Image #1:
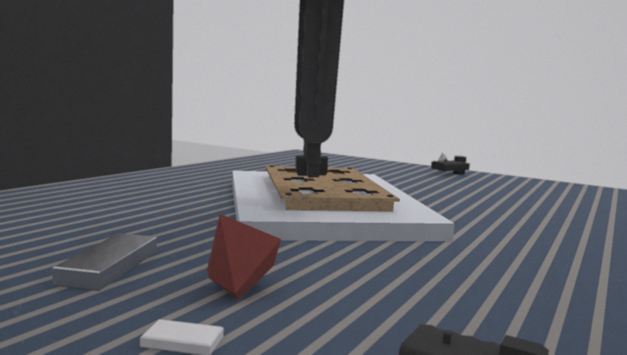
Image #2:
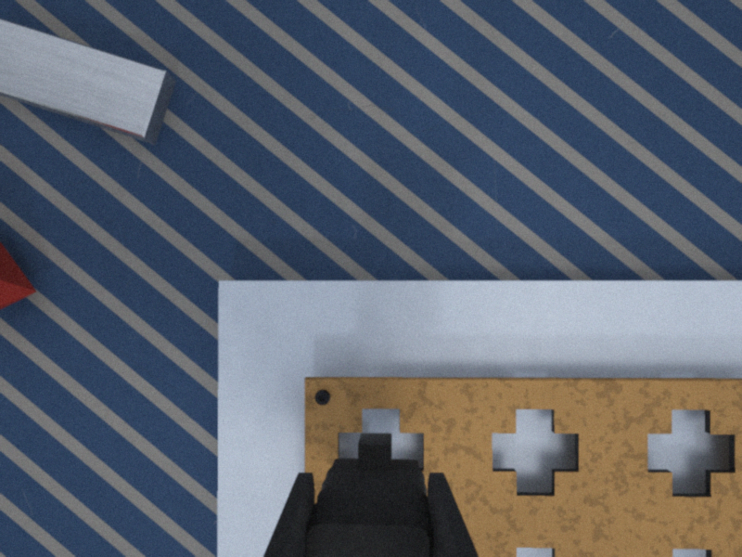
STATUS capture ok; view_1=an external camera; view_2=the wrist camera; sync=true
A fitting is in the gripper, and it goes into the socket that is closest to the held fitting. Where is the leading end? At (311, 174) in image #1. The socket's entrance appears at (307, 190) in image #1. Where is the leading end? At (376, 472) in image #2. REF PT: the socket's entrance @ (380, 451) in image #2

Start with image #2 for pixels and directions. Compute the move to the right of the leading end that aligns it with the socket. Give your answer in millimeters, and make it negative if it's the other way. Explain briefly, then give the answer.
Leading end at (376, 472), socket at (380, 451)
Gap along the axis ≈ 11.9 mm
Pushed straight in, it lands at (376, 457)
Its miss has a component of 4.1 px to the left
Scale that way ≈ 3.35 px/mm
Offset = 4.1 / 3.35 = 1.2 mm
=> 1.2
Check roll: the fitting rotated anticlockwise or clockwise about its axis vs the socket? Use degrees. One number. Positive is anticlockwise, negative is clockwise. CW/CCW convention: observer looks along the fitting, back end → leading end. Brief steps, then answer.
Across its leading end, its midline runs from (339, 471) to (413, 473)
Matched to the socket, that would run from (339, 471) to (413, 473)
So it's rolled about 0°
=> 0
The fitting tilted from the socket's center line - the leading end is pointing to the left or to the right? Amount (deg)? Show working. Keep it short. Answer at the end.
Leading end at (376, 472)
30 mm back along its center line: (371, 519)
If it were straight, that would be at (376, 524)
The difference has a component of 4.8 px to the left
At about 4.65 px/mm, that's 4.8 / 4.65 = 1.0 mm
Its back end leans asin(1.0 / 30) = 2° that way, so its leading end points to the right
=> right, 2°
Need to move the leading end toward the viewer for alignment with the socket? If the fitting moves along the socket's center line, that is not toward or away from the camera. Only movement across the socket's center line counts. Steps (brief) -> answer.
Image #2: leading end at (376, 472), socket at (380, 451)
Image #1: leading end at (311, 174), socket at (307, 190)
Let g be the gap along the axis, d the offset away from image #2's camera, and s the offset to the right in image #2
s ≈ -1.2 mm
In image #2 it looks 5.4 mm out along the axis: 0.31 g + 0.95 d + 0.01 s = 5.4
In image #1 it looks 11.5 mm out along the axis: 0.98 g + 0.03 d + 0.19 s = 11.5
Solving: g = 11.9 mm, d = 1.8 mm
=> yes
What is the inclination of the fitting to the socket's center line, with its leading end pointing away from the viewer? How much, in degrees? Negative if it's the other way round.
2
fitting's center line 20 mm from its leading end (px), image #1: (312, 147)
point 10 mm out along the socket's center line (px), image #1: (308, 177)
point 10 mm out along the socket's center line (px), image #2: (381, 463)
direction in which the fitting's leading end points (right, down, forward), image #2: [0.05, 0.05, 1.00]
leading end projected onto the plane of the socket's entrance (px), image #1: (310, 190)
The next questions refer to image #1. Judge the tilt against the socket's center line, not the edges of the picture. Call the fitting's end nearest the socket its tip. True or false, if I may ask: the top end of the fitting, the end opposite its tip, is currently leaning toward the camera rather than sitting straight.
True
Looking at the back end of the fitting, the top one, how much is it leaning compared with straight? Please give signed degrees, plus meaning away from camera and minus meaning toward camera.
-2°
